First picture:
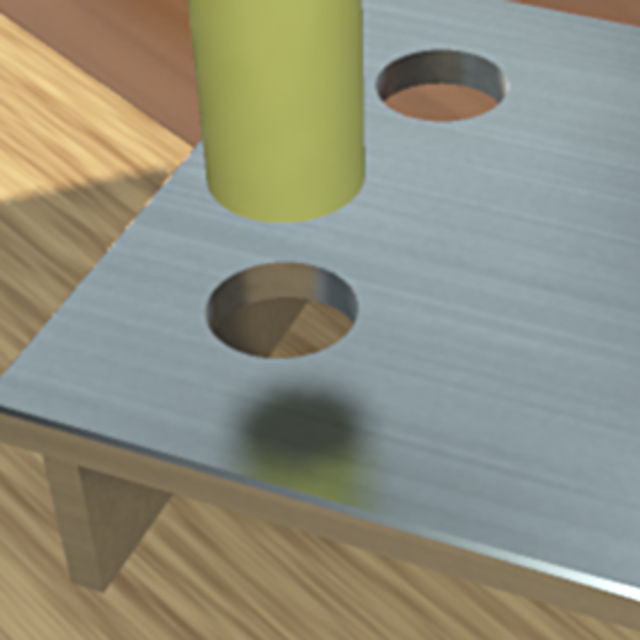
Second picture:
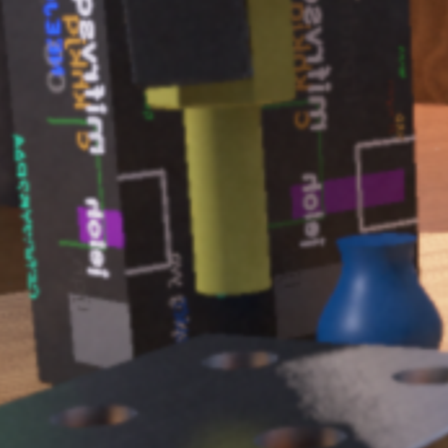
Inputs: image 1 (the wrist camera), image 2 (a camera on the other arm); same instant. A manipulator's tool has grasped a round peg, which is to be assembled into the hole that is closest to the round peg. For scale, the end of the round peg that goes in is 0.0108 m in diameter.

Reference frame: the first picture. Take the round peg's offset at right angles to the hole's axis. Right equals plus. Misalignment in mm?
0.9 mm
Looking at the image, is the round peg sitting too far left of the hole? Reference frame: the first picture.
No
